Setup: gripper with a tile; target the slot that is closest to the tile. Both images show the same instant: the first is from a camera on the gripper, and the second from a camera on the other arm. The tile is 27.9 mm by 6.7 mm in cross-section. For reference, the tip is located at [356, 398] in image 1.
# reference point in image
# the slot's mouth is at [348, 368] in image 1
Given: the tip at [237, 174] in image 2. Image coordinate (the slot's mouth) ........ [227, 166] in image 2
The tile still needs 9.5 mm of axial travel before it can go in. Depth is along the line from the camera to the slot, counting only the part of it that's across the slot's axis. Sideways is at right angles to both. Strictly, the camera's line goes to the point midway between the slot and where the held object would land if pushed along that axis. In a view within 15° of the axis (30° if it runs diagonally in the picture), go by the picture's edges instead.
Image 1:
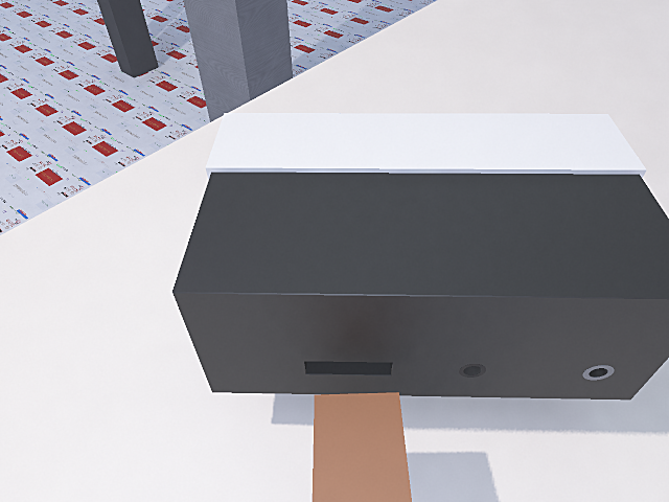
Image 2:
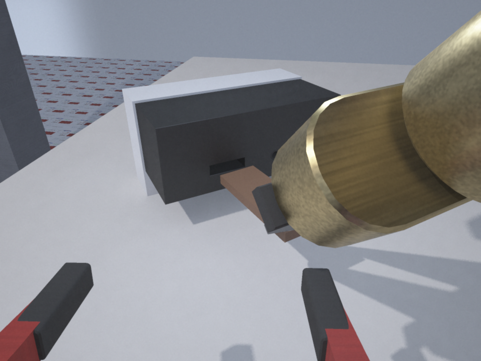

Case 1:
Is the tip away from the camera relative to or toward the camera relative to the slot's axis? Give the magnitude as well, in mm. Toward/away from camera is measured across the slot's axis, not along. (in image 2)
3.9 mm away
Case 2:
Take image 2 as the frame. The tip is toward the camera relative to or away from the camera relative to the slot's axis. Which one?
Away
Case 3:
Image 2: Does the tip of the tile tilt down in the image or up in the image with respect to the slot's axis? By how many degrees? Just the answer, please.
3° down
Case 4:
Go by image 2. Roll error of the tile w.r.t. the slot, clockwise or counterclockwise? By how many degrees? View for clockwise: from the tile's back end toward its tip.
1° counterclockwise
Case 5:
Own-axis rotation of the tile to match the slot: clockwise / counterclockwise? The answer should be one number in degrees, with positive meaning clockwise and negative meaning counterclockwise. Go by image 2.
+1
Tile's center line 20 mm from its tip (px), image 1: [359, 458]
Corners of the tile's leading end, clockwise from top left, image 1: [314, 394], [399, 392], [398, 402], [315, 404]
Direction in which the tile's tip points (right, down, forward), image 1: [-0.01, -0.69, 0.72]
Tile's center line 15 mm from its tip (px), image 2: [247, 182]
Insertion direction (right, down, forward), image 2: [-0.46, -0.45, 0.76]
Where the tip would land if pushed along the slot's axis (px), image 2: [231, 168]
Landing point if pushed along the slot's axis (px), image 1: [356, 372]
